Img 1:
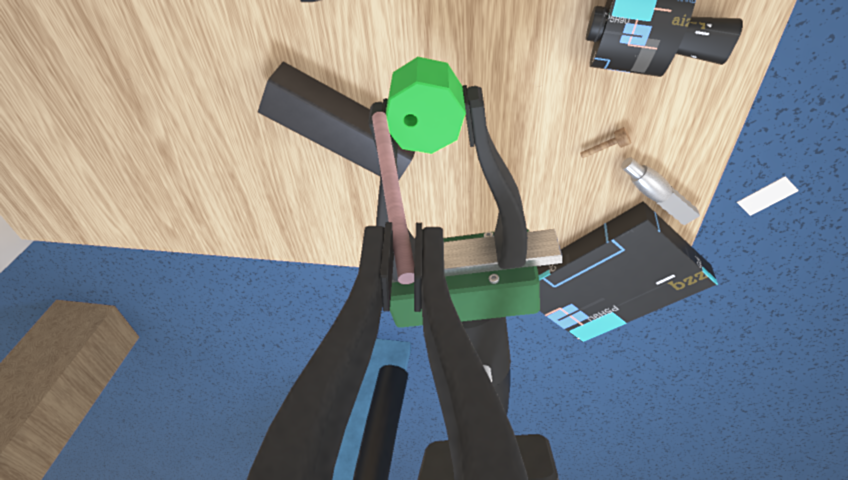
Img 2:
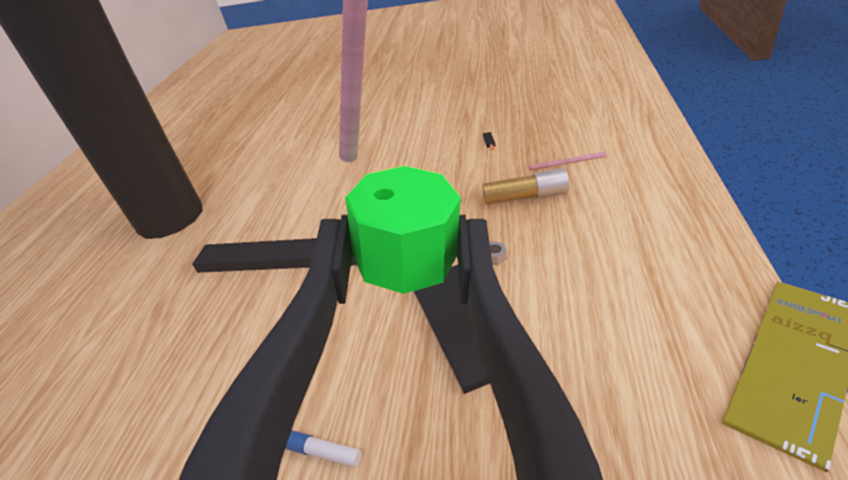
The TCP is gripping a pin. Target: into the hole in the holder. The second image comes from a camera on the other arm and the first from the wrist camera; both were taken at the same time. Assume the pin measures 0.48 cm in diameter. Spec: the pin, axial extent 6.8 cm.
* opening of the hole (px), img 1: (410, 120)
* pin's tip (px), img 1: (379, 117)
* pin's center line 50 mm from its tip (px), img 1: (398, 227)
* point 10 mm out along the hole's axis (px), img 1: (409, 135)
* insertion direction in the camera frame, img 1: [0.01, -0.69, 0.72]
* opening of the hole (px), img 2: (383, 193)
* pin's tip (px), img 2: (348, 156)
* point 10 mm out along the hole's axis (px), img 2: (381, 159)
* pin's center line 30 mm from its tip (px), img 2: (353, 46)
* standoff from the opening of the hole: 6.8 mm
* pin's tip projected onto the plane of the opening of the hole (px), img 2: (350, 178)
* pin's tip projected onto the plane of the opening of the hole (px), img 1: (380, 107)
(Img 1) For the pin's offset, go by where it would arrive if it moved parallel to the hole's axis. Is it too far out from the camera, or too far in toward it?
Too far in toward the camera, 3.7 mm.
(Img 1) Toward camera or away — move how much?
3.7 mm away from the camera.
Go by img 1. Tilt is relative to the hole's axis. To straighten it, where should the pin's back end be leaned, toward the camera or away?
It should be leaned toward the camera.
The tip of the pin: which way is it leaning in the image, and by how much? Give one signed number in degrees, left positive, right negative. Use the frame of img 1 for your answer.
11°
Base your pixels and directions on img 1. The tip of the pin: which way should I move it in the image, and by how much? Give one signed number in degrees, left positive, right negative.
-11°
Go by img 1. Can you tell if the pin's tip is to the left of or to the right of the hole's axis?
left
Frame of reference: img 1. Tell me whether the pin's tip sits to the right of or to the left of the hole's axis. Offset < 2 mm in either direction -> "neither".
left
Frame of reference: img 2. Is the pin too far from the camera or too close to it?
Too far from the camera, by 8.1 mm.
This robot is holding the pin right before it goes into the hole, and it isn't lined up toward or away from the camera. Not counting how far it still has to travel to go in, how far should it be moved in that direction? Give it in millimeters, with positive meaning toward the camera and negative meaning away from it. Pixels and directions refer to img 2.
+8.1 mm
